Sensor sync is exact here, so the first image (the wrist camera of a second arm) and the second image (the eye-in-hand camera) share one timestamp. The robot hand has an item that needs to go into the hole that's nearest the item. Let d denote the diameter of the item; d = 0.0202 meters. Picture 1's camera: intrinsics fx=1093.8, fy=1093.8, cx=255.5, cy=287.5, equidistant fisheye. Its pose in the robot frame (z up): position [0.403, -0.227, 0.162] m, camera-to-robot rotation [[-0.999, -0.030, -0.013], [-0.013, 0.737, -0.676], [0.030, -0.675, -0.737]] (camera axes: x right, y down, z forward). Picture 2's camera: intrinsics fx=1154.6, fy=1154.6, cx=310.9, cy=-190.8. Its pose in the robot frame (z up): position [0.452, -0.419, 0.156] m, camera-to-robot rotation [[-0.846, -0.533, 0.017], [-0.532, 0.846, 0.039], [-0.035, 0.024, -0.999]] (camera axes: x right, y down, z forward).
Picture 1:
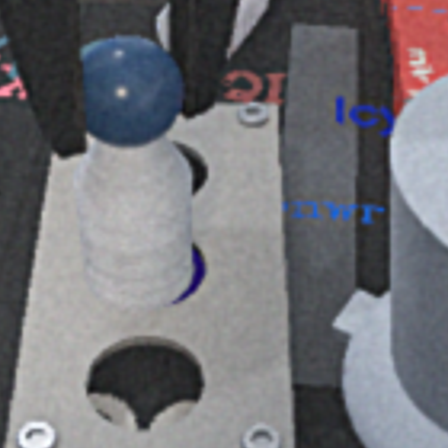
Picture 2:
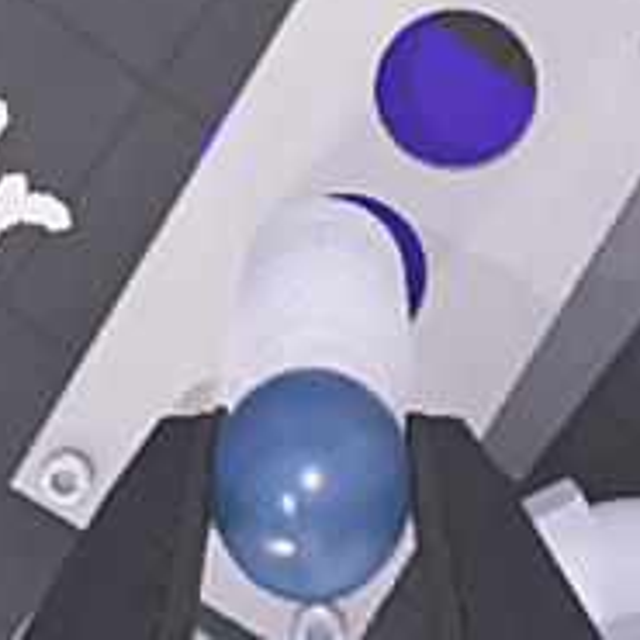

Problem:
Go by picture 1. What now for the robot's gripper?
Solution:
Shift the item 2.5 mm to the right and 1.4 mm away from the viewer. Then push it straight in.
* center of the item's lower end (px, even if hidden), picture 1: [138, 272]
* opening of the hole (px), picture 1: [151, 267]
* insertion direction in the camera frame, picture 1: [-0.03, 0.68, 0.74]
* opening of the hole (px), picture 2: [346, 274]
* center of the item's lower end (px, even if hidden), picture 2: [323, 276]
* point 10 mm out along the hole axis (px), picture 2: [345, 311]
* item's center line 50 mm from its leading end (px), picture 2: [307, 538]
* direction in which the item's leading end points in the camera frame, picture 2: [0.03, -0.02, 1.00]
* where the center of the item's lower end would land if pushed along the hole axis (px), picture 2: [323, 275]
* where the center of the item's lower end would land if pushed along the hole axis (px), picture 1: [138, 273]
